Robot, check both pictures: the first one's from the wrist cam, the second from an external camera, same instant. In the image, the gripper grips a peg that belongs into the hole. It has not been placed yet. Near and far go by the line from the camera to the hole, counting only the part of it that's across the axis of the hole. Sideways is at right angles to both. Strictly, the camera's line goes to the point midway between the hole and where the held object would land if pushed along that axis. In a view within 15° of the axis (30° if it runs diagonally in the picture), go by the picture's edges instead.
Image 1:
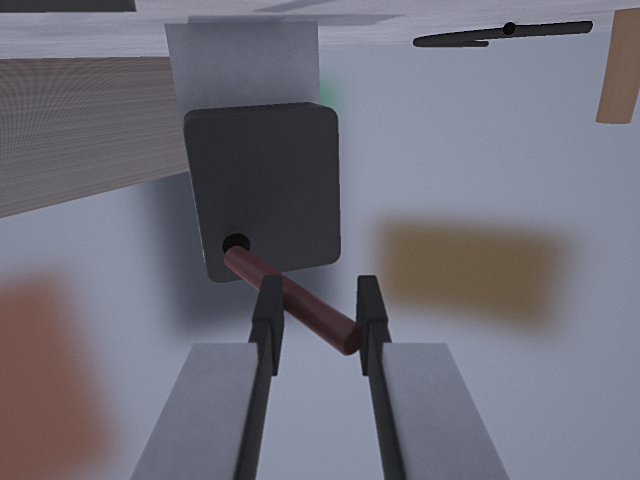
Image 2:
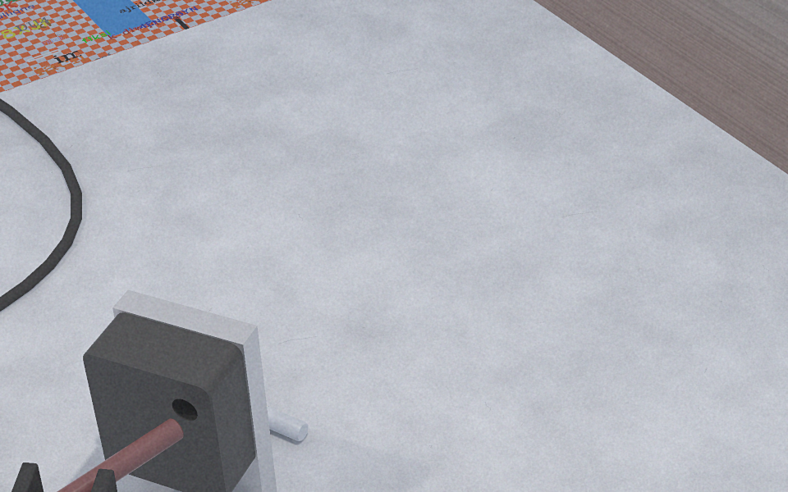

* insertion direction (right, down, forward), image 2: [0.40, -0.59, 0.70]
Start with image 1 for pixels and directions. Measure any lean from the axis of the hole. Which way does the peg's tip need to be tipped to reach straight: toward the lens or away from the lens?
Away from the lens, by 4°.
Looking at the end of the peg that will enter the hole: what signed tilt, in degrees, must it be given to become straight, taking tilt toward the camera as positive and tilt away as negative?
-4°
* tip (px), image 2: x=177, y=427
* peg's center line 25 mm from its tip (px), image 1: x=265, y=278
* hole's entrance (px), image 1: x=236, y=246
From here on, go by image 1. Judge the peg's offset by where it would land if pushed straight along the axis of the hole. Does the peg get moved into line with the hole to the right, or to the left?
right
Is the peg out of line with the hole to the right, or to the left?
left
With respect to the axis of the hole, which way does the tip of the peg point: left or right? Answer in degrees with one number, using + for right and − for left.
-21
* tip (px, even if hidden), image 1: x=234, y=256
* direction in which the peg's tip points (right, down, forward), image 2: [0.71, -0.45, 0.55]
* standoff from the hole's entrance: 10.7 mm
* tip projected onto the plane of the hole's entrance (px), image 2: x=189, y=411
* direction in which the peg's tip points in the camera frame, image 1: [-0.63, -0.31, 0.71]
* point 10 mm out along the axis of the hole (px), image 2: x=173, y=425
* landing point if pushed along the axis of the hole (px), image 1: x=231, y=247
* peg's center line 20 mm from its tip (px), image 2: x=139, y=452
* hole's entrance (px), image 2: x=184, y=409
